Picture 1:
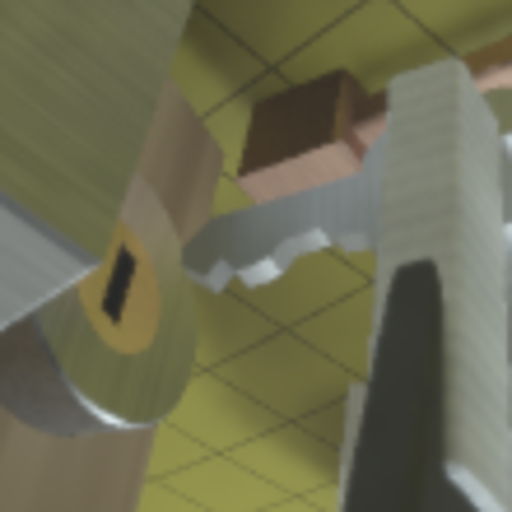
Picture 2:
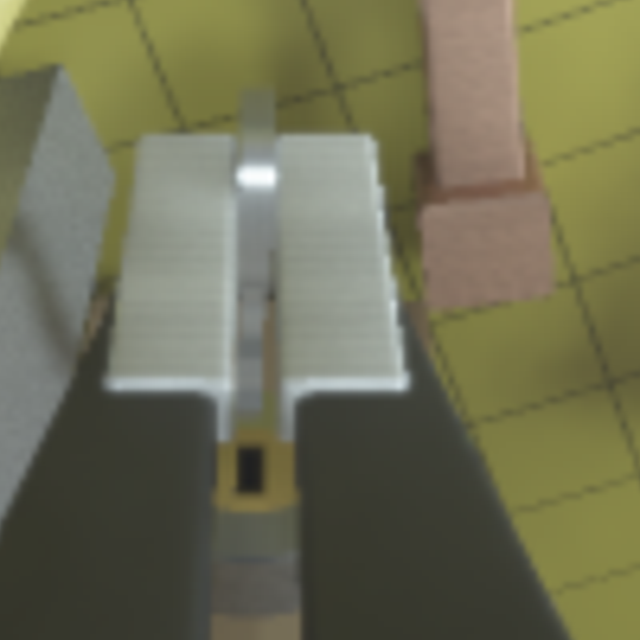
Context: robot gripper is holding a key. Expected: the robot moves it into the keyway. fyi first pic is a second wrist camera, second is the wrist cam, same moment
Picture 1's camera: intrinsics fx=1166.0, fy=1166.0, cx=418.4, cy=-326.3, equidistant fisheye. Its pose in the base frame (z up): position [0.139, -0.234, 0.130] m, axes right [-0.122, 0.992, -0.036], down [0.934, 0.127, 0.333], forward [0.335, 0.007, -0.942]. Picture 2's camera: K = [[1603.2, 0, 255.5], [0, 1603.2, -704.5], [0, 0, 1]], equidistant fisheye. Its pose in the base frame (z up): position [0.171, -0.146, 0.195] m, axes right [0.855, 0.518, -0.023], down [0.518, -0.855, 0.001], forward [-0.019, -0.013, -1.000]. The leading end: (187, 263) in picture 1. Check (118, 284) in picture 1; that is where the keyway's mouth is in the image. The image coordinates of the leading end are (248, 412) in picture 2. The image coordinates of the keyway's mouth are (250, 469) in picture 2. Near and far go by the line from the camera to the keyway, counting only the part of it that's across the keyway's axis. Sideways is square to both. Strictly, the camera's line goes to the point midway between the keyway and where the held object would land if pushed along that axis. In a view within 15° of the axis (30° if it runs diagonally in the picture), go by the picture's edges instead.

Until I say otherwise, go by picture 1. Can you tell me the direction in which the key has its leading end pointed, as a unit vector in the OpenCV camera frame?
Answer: [-0.92, 0.38, 0.08]

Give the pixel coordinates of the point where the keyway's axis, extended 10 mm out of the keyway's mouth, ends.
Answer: (203, 266)

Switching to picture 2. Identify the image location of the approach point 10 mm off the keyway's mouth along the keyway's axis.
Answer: (250, 403)

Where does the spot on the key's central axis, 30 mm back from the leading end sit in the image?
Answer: (256, 175)

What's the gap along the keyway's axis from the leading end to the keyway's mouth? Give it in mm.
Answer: 8.2 mm

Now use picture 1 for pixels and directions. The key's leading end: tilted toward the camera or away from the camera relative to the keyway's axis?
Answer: Toward

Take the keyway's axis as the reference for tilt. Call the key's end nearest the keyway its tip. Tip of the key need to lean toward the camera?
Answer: No

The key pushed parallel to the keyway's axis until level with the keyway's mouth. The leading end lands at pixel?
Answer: (119, 277)

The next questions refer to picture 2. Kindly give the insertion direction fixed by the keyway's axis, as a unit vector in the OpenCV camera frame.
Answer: [0.00, 1.00, 0.00]

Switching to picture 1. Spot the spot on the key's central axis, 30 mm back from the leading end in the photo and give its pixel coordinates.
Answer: (478, 174)

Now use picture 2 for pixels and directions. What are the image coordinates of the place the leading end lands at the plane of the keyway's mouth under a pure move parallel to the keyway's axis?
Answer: (248, 465)
